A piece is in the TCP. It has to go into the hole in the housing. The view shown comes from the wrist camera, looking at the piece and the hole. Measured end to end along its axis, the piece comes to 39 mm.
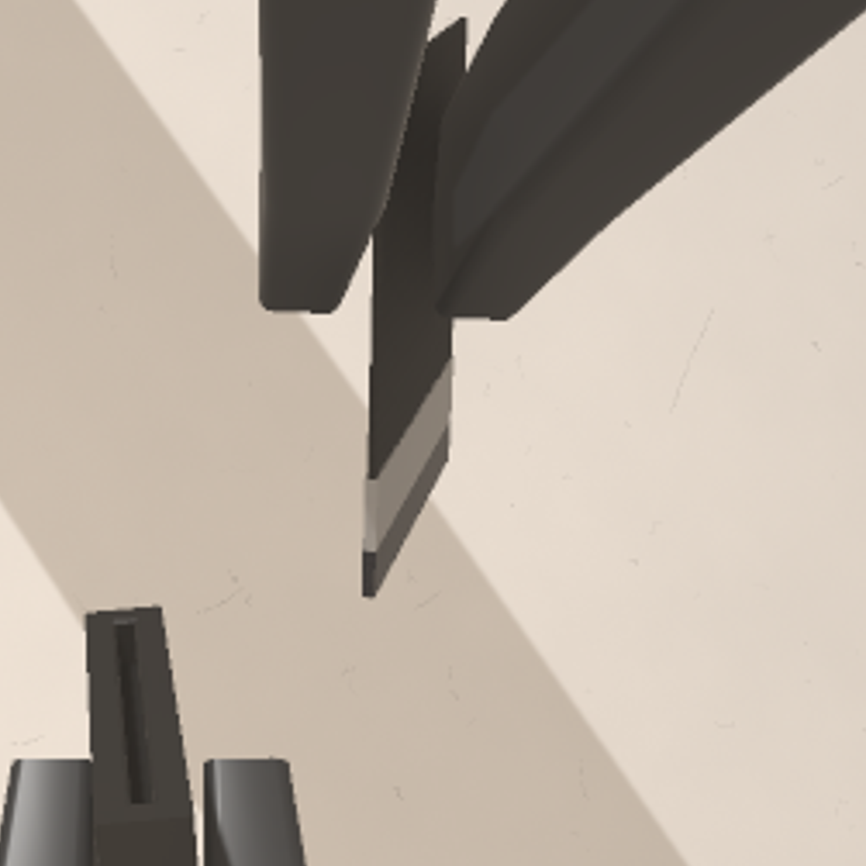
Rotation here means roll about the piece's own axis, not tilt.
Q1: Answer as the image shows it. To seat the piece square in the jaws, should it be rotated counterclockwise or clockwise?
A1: Counterclockwise
